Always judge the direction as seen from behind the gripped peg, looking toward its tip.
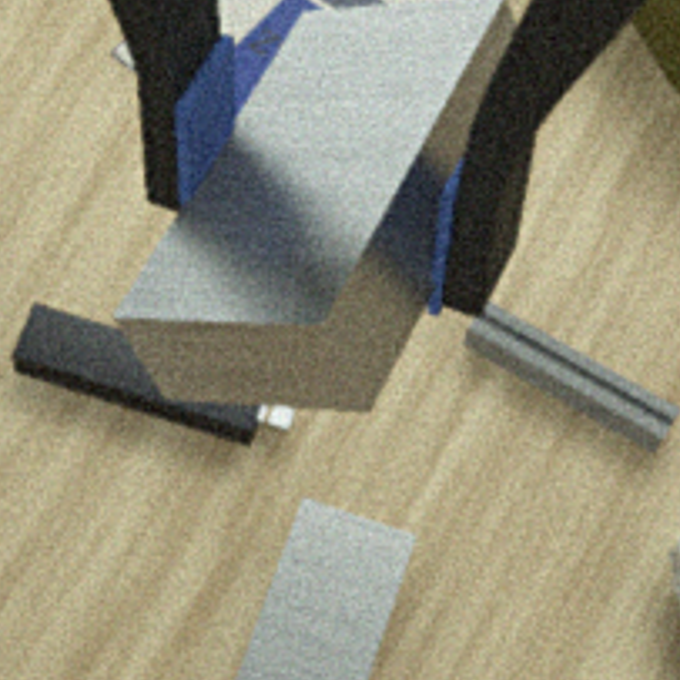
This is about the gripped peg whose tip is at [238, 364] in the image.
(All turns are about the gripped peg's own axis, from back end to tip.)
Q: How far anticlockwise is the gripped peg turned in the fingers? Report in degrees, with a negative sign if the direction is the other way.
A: -26
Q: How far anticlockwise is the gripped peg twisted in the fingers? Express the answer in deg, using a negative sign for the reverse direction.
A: -26
